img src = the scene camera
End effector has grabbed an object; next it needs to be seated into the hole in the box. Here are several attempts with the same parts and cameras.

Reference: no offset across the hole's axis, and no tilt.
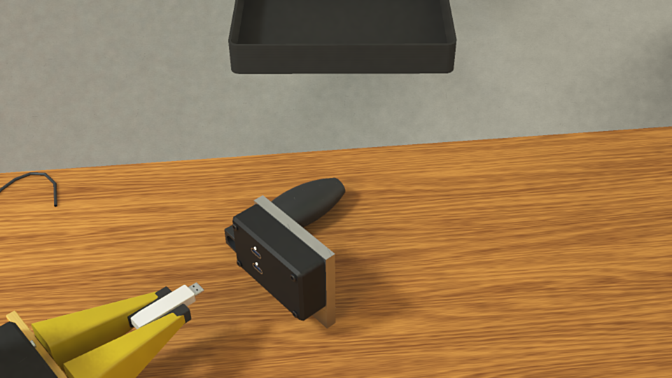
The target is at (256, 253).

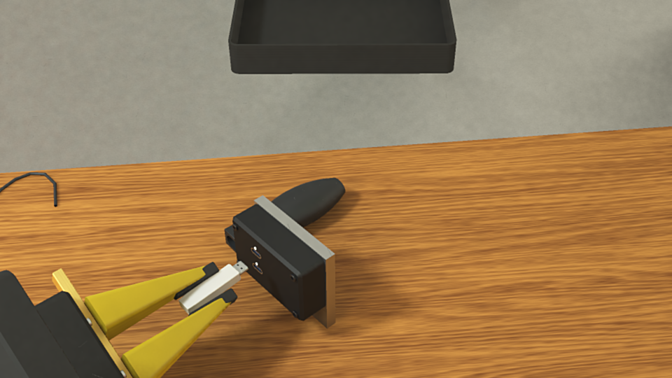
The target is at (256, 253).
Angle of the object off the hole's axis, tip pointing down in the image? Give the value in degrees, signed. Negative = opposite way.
-3.8
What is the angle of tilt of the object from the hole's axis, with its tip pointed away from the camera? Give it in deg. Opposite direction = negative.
-4.2
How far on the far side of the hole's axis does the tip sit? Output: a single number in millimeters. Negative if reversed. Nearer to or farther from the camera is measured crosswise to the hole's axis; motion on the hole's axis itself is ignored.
-10
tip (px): (244, 265)
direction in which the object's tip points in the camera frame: [0.74, -0.52, 0.43]
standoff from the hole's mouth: 14 mm

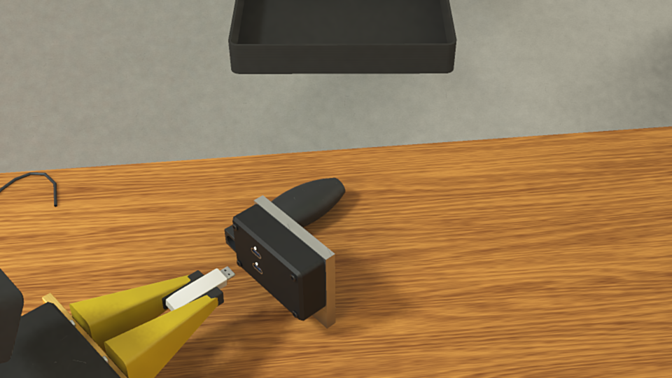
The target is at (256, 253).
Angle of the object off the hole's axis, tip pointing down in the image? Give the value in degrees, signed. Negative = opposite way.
0.2
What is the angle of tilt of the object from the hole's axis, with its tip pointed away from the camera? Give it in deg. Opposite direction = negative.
2.7
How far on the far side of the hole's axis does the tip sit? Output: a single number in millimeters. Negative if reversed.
2
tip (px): (231, 271)
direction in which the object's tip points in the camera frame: [0.73, -0.43, 0.53]
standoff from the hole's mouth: 19 mm

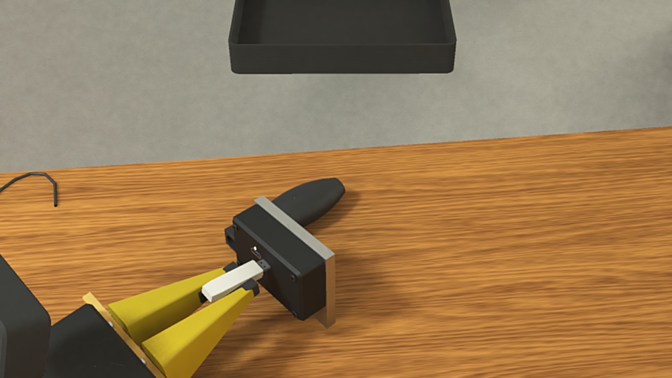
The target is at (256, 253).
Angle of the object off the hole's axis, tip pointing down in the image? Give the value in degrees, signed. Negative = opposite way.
4.3
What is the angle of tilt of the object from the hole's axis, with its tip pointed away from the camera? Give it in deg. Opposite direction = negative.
5.8
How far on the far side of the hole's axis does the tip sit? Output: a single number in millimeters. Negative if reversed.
-7
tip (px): (267, 263)
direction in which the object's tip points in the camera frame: [0.74, -0.35, 0.57]
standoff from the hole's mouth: 0 mm

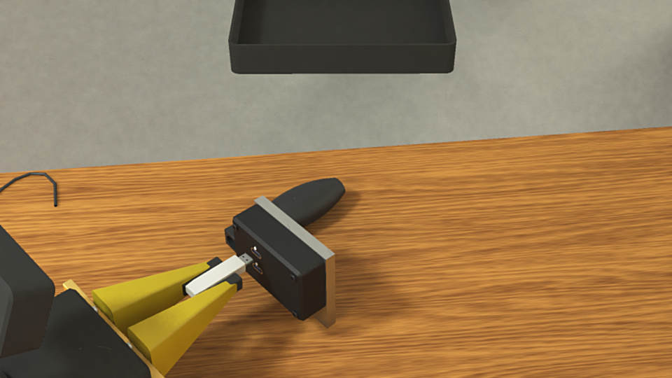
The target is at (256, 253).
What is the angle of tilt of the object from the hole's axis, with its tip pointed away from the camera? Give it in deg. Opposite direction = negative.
2.7
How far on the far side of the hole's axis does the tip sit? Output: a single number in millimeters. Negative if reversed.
0
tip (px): (249, 257)
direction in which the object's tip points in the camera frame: [0.72, -0.44, 0.53]
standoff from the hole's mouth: 5 mm

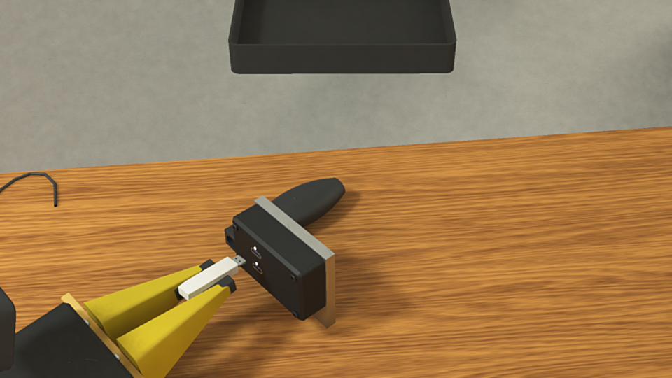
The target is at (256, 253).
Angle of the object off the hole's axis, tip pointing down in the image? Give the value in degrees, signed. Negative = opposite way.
0.1
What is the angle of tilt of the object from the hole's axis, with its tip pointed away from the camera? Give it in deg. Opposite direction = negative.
5.2
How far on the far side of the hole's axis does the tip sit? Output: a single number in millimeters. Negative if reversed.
1
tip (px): (242, 258)
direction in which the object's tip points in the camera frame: [0.71, -0.41, 0.57]
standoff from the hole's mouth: 9 mm

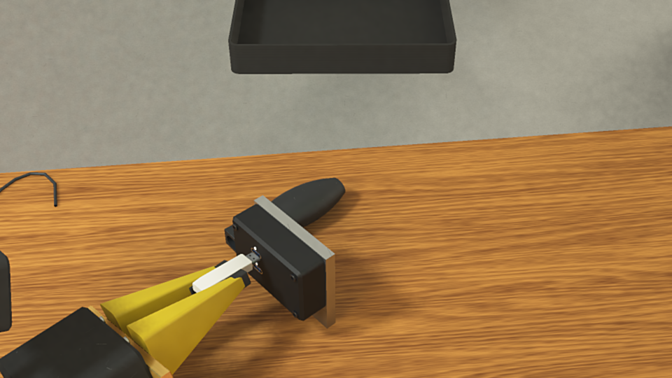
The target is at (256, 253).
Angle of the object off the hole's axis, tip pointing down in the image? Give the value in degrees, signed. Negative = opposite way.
0.9
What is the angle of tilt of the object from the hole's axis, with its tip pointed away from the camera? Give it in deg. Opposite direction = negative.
4.3
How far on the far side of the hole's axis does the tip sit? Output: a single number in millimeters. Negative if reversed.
-1
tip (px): (256, 256)
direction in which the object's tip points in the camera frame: [0.72, -0.41, 0.56]
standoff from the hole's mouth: 2 mm

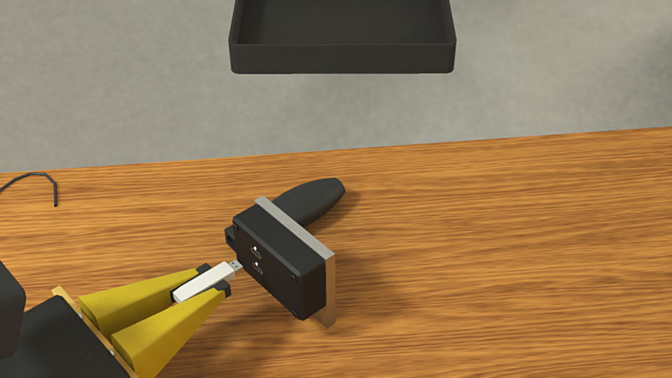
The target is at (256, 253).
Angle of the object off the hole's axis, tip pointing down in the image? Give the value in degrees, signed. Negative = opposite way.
0.5
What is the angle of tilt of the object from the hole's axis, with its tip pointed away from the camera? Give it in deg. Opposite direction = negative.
-0.3
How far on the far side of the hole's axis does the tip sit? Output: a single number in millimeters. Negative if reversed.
0
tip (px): (239, 263)
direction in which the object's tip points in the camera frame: [0.76, -0.44, 0.49]
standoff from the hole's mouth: 13 mm
